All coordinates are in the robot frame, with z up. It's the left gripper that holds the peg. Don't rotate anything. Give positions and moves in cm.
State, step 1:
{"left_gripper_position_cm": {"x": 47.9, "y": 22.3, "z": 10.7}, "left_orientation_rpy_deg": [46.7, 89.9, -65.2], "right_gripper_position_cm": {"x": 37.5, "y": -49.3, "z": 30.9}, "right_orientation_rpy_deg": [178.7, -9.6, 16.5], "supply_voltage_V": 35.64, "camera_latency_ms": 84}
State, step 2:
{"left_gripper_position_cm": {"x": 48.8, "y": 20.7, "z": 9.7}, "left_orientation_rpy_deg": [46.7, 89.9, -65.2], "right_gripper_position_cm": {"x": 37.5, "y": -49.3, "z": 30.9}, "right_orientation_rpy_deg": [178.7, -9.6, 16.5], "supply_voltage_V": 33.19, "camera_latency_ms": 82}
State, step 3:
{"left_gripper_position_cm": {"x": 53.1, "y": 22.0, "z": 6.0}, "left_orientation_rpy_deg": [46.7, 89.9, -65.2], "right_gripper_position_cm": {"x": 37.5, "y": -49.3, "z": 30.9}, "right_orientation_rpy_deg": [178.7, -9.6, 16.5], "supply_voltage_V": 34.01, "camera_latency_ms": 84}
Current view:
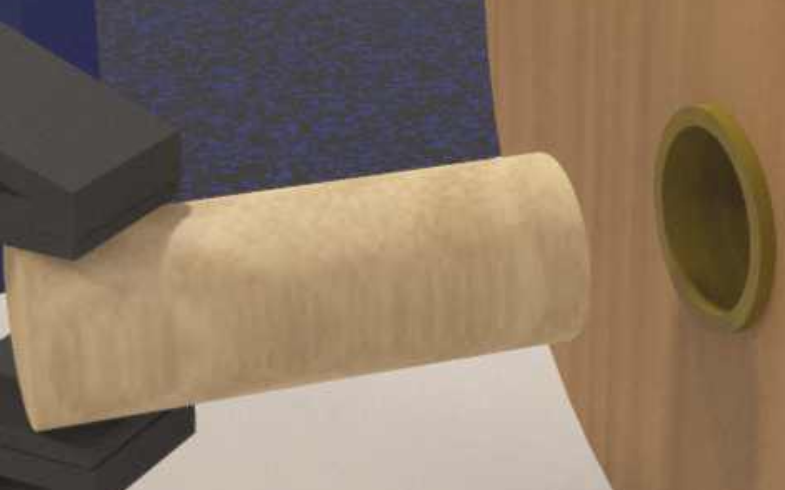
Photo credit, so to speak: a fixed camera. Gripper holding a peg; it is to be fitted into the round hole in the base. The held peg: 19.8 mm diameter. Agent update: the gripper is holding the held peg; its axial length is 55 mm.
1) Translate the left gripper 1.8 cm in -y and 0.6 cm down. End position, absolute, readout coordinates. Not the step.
{"x": 53.1, "y": 20.2, "z": 5.4}

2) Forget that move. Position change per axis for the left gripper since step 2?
{"x": 4.3, "y": 1.3, "z": -3.7}
